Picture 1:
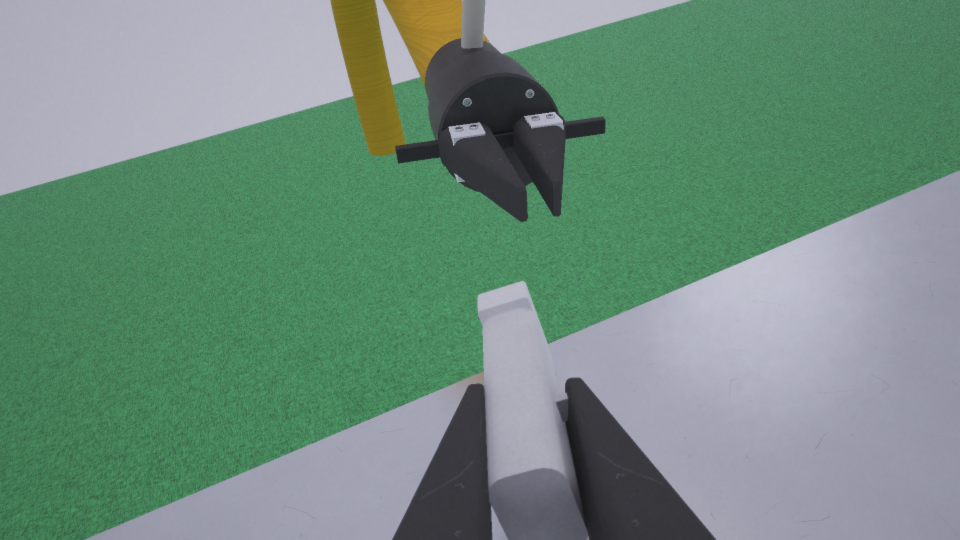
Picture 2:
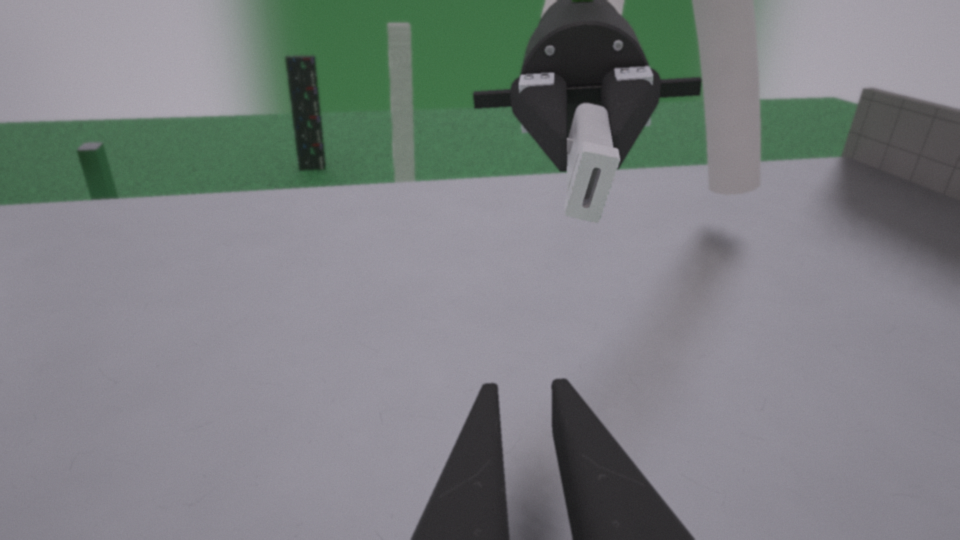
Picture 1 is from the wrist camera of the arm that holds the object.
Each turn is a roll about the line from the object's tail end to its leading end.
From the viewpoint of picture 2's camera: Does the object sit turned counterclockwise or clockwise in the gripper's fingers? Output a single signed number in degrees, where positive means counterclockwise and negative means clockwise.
-15.8

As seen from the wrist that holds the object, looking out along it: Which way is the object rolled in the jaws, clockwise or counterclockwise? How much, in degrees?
Counterclockwise, 15.8°

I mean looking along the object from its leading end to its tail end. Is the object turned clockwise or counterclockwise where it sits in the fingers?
Clockwise

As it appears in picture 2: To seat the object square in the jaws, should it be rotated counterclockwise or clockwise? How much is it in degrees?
Counterclockwise, 15.8°

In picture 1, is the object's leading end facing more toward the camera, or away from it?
Away
